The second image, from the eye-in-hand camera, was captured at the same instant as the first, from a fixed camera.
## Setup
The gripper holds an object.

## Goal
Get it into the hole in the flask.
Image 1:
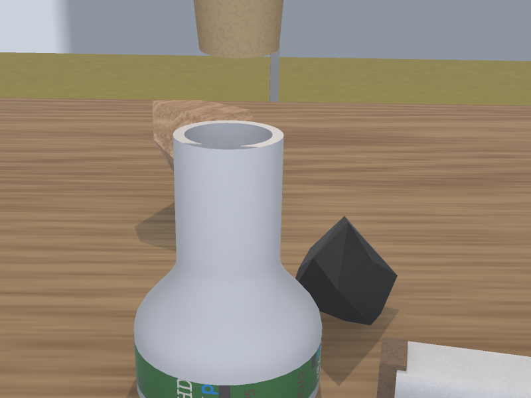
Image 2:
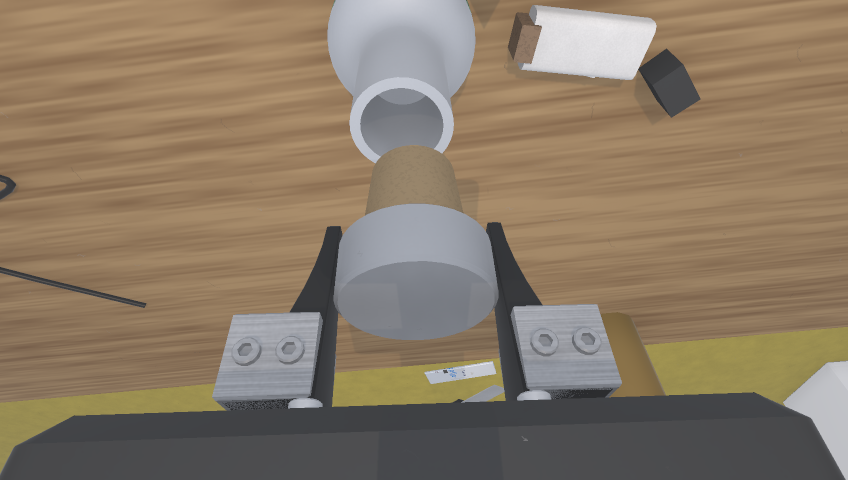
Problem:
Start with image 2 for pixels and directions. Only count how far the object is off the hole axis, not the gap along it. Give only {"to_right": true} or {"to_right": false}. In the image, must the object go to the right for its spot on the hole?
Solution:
{"to_right": false}

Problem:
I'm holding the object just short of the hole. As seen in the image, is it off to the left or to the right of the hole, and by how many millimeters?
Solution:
To the right, 3.2 mm

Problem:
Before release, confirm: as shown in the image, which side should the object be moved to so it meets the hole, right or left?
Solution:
Left

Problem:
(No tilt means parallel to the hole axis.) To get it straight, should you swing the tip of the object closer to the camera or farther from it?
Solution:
farther
